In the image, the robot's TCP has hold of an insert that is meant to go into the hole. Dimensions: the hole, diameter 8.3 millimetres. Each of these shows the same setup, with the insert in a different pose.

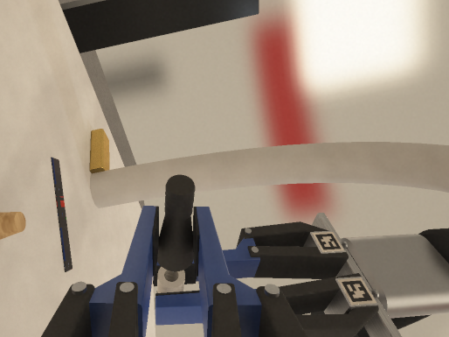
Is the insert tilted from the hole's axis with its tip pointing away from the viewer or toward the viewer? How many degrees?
away, 4 deg
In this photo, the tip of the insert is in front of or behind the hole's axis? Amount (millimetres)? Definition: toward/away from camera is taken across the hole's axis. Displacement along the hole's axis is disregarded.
behind, 2 mm
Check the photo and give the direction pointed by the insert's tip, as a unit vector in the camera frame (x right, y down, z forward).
[-0.04, 0.75, 0.67]
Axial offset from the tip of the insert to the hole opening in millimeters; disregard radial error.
5 mm

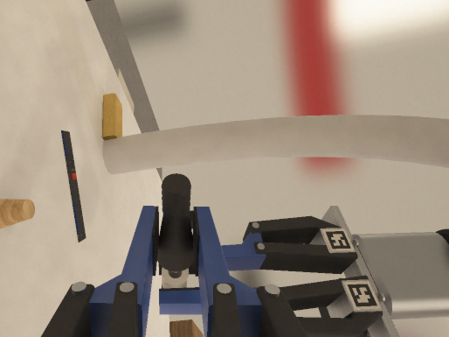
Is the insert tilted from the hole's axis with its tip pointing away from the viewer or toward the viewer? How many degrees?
toward, 7 deg
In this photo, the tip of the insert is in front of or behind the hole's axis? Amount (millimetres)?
0 mm
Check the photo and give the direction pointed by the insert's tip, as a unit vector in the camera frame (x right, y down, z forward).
[0.00, 0.76, 0.65]
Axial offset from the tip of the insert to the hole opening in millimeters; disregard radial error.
6 mm

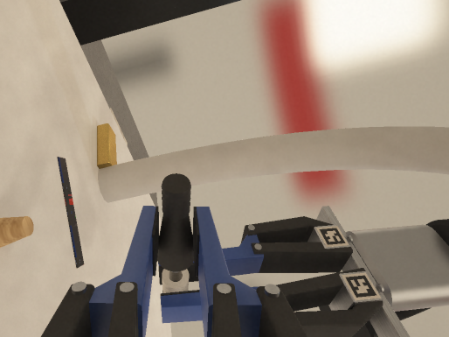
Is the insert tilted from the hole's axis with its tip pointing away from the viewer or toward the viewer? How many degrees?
0 deg
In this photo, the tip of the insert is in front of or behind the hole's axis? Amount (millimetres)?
0 mm
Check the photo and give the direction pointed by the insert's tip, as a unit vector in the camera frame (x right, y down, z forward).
[0.00, 0.76, 0.65]
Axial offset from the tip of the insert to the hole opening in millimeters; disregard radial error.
9 mm

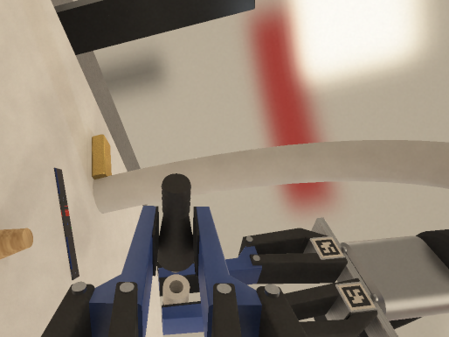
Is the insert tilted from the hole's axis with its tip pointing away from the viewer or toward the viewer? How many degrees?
away, 2 deg
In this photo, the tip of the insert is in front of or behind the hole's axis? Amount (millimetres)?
behind, 3 mm
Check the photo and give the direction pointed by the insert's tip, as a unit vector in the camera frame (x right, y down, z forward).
[0.00, 0.76, 0.65]
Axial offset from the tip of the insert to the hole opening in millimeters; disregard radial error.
16 mm

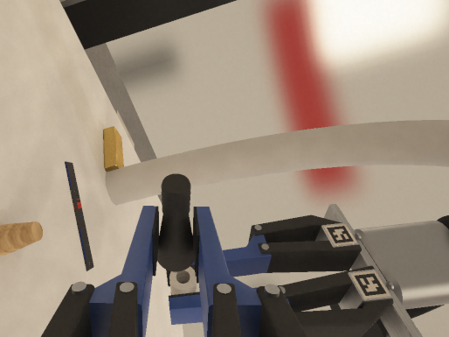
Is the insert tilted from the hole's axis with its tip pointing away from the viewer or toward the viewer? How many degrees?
0 deg
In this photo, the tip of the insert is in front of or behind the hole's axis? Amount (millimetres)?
0 mm
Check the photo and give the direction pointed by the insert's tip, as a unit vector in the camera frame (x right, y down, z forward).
[0.00, 0.76, 0.65]
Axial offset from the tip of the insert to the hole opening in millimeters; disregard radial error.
11 mm

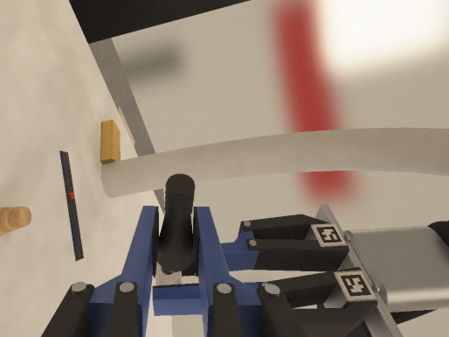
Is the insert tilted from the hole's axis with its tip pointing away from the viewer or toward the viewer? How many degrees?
0 deg
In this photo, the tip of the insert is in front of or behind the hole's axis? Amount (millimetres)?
in front, 3 mm
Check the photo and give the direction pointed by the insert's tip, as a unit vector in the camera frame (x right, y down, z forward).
[-0.04, 0.76, 0.65]
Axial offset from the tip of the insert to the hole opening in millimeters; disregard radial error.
6 mm
